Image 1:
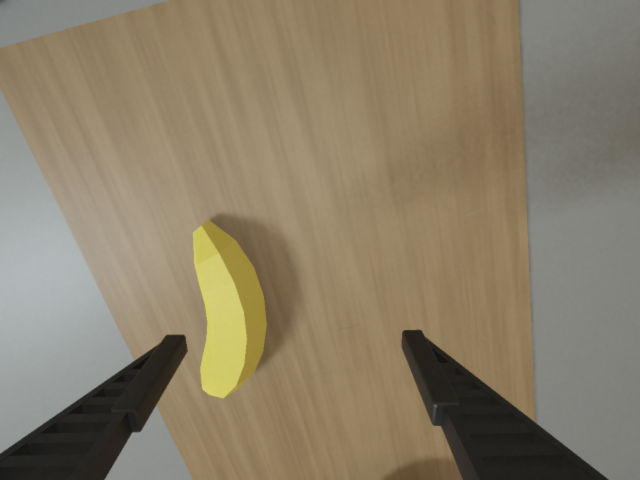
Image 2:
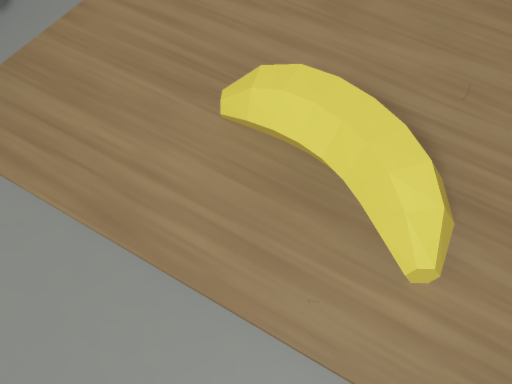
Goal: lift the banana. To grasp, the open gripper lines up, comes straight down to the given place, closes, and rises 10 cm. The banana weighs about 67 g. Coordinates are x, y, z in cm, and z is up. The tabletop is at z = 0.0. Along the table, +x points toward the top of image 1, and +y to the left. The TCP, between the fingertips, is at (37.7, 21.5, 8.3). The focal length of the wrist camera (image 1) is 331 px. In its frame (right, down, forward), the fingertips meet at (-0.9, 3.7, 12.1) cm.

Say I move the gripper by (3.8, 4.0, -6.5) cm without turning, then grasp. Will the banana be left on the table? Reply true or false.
true

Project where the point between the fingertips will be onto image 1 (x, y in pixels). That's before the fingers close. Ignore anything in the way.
(222, 202)
